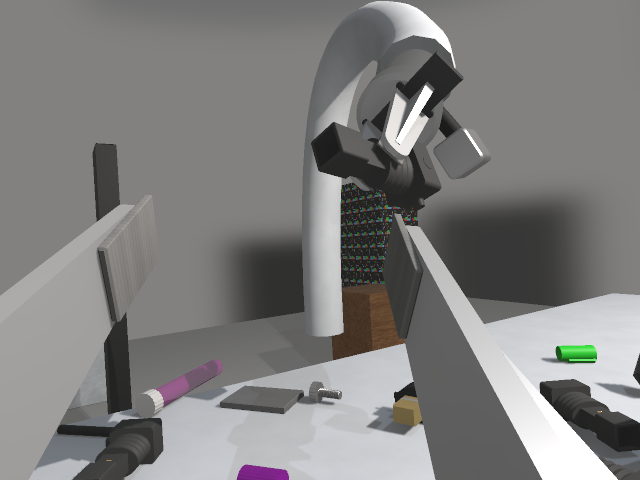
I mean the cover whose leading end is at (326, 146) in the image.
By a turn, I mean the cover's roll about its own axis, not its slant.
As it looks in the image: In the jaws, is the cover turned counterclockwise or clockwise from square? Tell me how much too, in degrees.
7° clockwise
